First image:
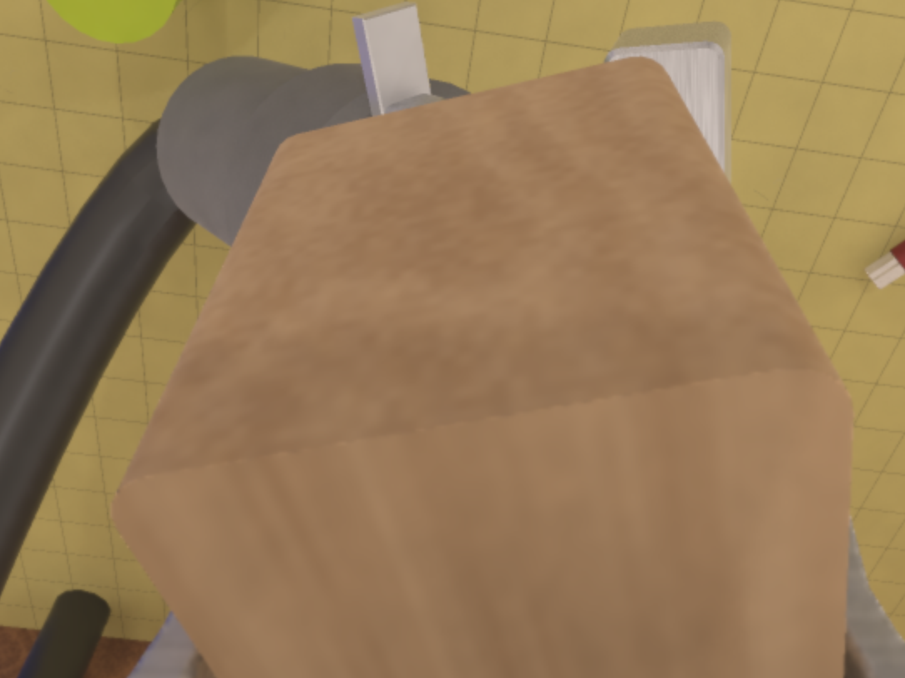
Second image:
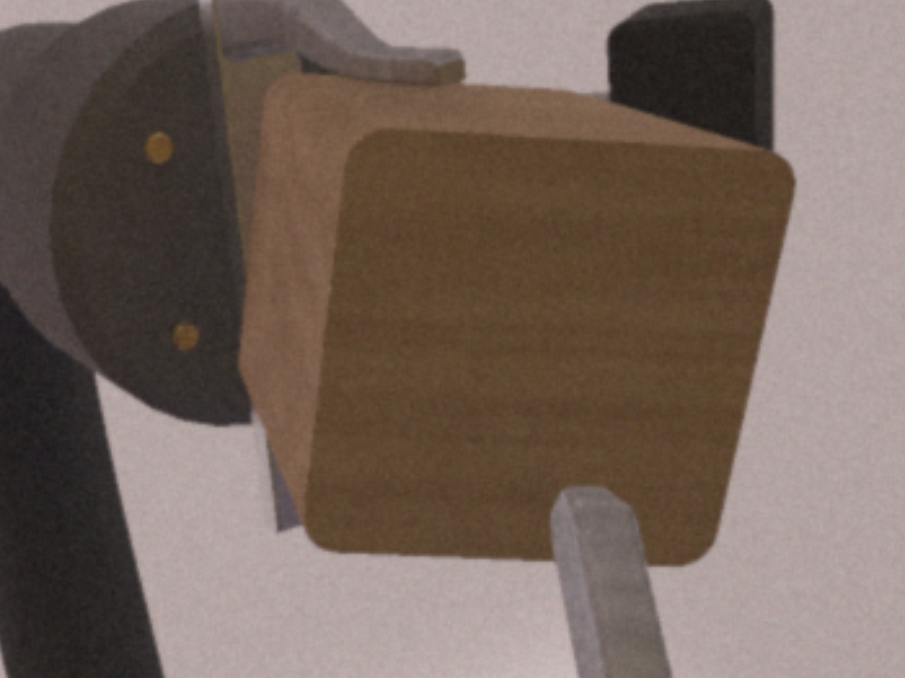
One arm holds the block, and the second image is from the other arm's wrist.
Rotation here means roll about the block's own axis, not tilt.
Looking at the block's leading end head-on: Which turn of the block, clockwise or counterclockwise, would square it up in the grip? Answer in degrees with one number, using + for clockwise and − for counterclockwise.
-12.3

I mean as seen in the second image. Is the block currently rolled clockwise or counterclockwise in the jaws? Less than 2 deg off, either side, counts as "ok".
Clockwise

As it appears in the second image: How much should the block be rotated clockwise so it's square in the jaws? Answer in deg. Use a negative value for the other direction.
-12.3

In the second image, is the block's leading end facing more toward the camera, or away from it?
Toward
